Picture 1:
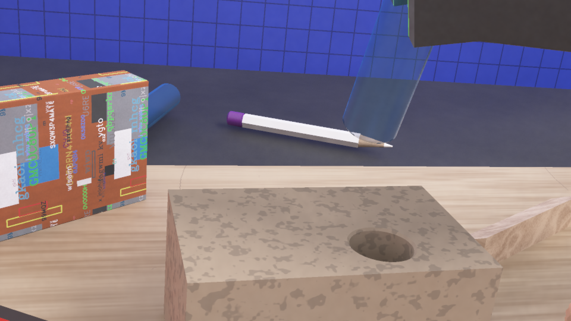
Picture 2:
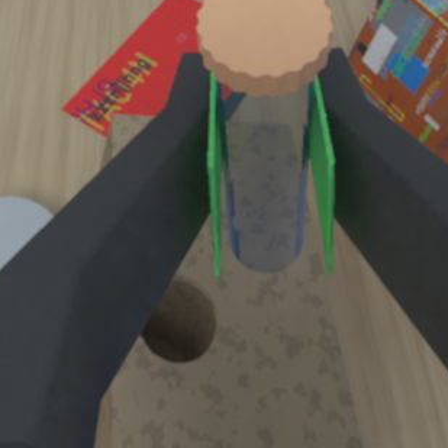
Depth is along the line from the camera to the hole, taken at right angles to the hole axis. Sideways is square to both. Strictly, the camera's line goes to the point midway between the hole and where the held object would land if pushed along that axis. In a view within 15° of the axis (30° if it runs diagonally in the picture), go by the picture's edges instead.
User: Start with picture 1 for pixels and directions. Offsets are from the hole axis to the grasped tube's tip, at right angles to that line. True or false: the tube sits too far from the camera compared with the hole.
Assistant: True

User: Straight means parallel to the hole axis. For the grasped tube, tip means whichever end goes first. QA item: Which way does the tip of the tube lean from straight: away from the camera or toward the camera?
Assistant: The tip leans 14° away from the camera.

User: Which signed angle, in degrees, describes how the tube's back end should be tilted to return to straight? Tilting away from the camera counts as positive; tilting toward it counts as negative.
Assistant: +14°

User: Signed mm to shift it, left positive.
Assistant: -9.2 mm

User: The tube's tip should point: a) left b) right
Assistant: b

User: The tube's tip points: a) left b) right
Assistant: a

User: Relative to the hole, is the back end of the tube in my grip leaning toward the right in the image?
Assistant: Yes
